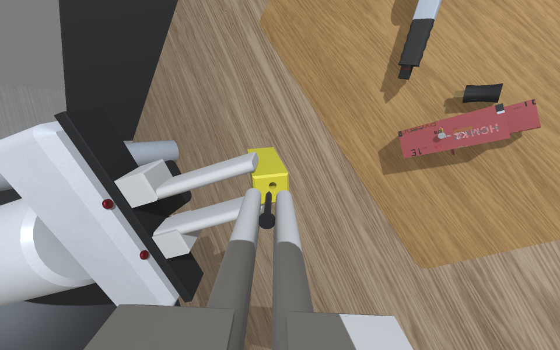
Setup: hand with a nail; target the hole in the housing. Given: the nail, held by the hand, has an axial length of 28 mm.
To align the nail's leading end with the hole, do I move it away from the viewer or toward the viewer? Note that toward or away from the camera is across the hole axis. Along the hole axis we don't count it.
Away
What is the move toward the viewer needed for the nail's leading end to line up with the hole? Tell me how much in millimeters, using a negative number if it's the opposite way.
-1.2
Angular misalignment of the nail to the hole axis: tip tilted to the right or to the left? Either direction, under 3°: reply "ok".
Right
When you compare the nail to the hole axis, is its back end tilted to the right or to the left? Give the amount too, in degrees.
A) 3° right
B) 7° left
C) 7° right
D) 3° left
B
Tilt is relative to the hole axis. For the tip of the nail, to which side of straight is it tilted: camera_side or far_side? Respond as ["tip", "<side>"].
["tip", "far_side"]
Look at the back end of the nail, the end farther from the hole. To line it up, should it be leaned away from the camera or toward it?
Away
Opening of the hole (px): (272, 185)
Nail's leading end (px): (269, 191)
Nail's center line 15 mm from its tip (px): (268, 205)
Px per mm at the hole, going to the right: 2.0
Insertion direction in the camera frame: [-0.18, -0.38, 0.91]
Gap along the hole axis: 7.1 mm
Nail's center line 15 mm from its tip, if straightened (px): (274, 208)
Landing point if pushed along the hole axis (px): (267, 185)
